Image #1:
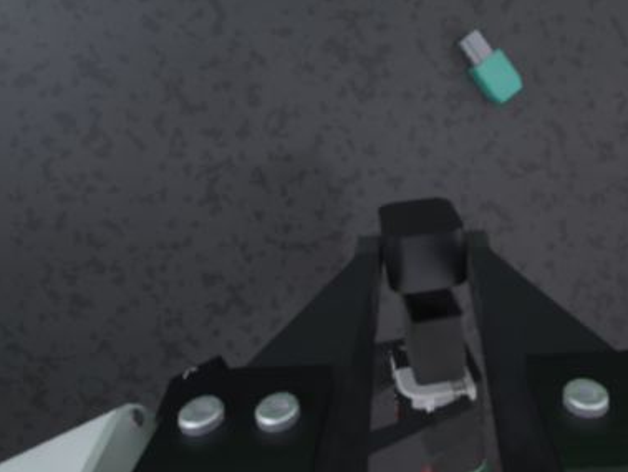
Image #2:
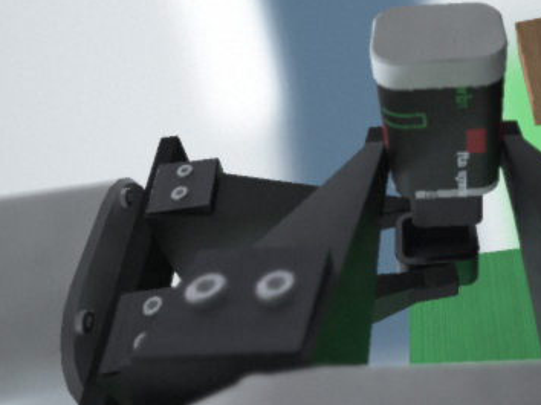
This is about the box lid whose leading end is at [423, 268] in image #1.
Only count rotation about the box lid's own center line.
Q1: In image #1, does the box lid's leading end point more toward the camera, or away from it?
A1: Away

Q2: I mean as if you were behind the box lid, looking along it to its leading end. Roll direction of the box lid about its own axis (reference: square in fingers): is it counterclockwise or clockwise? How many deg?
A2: 7° counterclockwise
